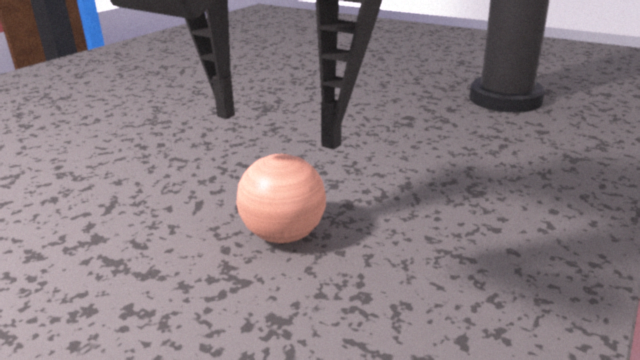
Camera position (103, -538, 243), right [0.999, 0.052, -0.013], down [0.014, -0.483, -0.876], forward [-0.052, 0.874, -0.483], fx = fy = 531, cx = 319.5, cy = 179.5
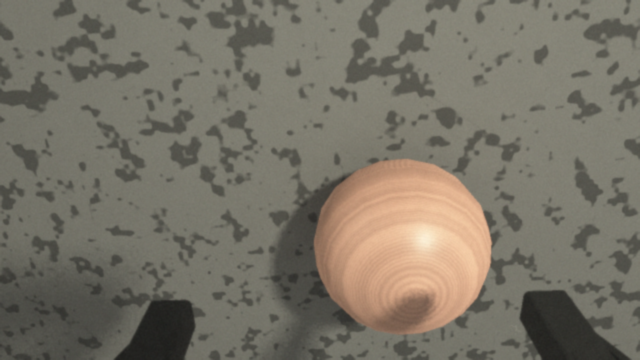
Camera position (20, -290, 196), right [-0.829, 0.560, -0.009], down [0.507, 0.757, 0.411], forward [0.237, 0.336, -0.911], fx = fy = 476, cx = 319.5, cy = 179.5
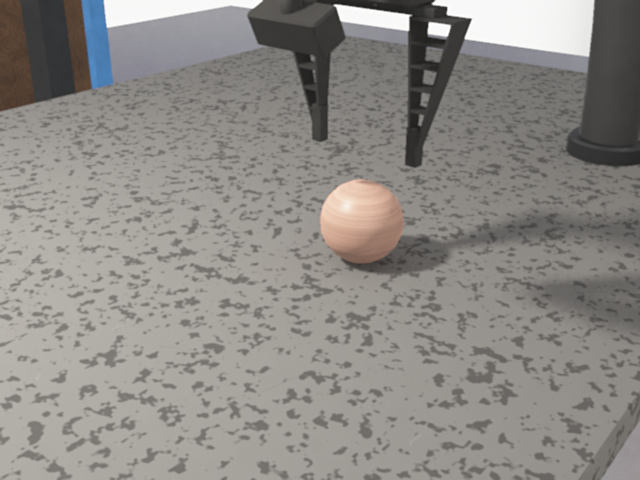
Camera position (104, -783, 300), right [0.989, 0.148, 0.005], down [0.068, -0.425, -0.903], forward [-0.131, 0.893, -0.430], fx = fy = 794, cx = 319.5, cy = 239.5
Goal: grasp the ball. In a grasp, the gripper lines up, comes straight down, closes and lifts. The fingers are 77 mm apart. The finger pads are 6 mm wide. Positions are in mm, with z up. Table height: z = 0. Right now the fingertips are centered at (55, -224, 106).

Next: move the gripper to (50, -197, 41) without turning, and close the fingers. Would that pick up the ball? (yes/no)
yes

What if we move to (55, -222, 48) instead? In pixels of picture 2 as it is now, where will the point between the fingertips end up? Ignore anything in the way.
(349, 204)

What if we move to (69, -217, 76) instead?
(325, 279)

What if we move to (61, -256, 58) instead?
(274, 145)

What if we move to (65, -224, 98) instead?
(322, 306)

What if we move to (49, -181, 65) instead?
(430, 306)
